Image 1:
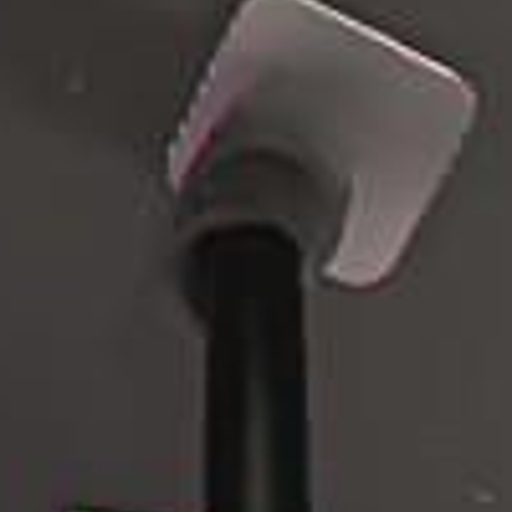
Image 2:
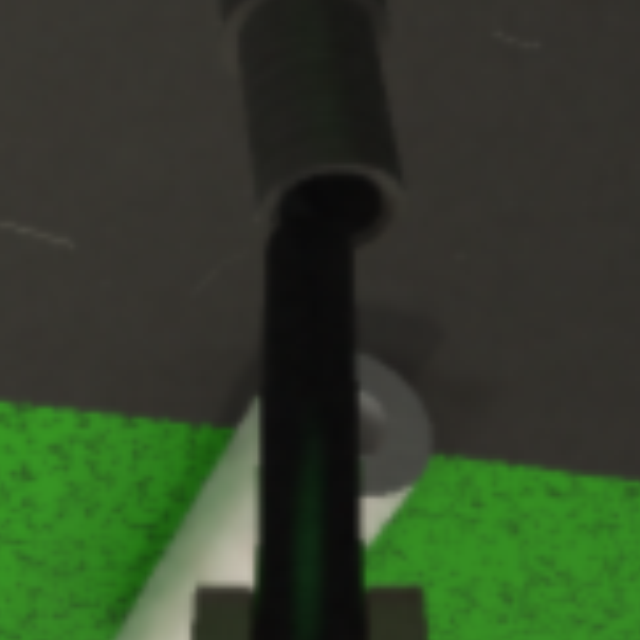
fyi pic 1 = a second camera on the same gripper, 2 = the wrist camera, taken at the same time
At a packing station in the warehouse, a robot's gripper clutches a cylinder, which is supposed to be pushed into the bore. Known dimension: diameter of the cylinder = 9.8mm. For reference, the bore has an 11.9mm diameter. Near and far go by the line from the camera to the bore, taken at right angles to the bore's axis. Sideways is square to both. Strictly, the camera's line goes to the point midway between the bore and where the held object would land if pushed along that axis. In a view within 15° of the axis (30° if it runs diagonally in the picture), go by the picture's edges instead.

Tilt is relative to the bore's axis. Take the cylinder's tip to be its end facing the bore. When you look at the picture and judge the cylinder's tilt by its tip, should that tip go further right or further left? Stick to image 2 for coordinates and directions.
The tip should go further left.
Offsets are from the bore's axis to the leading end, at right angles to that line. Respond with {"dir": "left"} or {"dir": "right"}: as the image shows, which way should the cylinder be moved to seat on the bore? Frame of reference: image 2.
{"dir": "right"}
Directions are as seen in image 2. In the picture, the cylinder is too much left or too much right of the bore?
Too much left
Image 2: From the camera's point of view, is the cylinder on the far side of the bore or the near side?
The far side
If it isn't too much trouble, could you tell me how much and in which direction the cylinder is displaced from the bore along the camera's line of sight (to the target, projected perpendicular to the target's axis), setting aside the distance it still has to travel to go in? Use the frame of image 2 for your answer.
3 mm away from the camera
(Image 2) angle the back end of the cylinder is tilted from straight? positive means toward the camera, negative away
+18°
